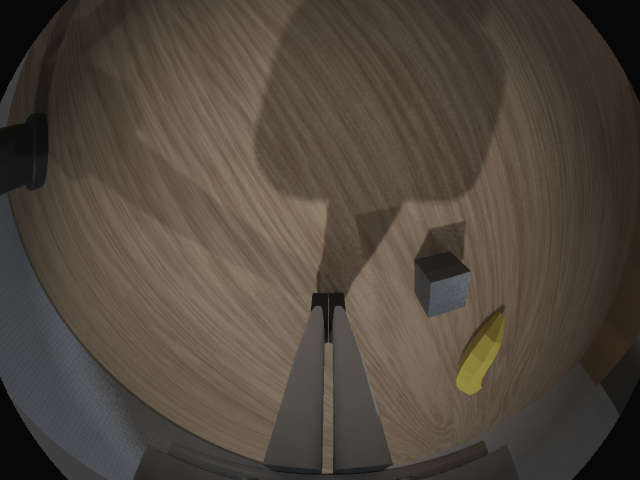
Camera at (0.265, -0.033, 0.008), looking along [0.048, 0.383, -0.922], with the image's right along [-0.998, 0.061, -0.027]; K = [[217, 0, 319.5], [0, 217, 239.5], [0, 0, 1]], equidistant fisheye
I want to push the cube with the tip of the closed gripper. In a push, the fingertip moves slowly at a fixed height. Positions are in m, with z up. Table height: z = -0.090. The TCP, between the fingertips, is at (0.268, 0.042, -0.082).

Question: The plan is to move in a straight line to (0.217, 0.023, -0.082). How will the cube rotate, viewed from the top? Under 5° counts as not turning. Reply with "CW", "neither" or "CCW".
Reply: CW

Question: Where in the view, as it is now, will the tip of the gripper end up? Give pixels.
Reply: (425, 268)

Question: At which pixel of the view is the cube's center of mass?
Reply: (440, 283)

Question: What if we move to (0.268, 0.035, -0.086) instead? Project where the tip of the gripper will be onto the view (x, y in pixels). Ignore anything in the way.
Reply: (327, 290)
